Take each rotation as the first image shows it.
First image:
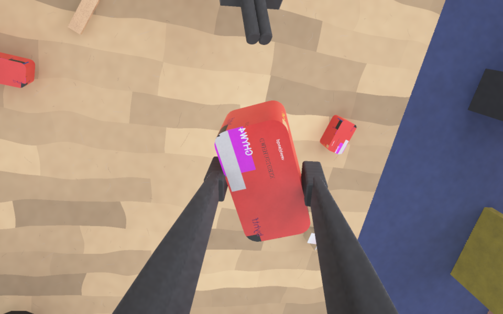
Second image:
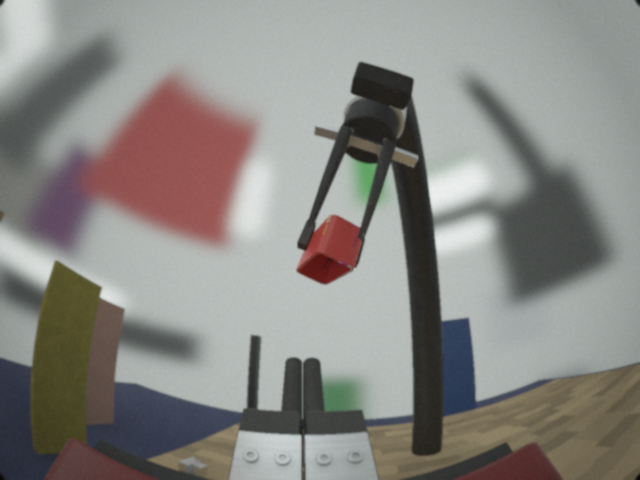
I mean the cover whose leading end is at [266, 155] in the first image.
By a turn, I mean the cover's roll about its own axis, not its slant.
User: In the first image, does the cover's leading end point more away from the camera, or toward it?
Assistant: away

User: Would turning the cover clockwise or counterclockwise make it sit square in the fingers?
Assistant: clockwise

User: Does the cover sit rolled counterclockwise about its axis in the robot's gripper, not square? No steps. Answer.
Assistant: yes
